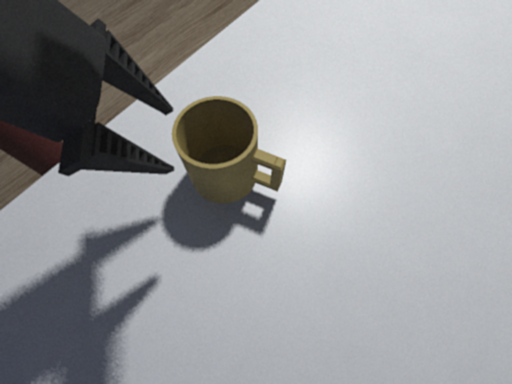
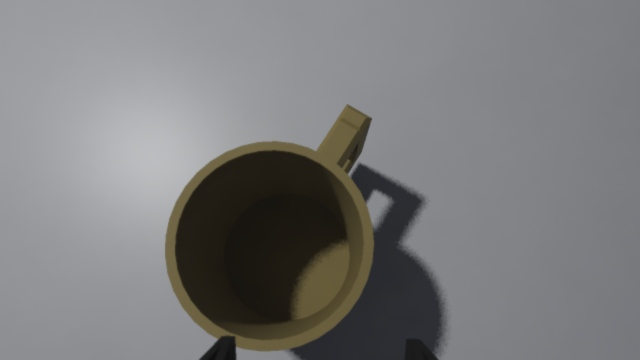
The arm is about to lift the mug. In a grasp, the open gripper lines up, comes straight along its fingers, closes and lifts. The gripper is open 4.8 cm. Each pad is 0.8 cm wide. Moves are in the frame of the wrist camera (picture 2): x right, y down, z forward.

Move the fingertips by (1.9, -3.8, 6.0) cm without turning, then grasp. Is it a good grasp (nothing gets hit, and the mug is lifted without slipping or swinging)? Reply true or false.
true

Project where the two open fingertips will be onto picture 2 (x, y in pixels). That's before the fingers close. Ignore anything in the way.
(308, 203) and (420, 204)

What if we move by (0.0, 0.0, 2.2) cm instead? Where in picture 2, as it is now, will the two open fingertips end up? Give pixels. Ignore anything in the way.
(249, 321) and (391, 324)

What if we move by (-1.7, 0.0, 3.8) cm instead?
(209, 307) and (337, 309)

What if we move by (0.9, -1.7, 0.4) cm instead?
(269, 285) and (433, 287)
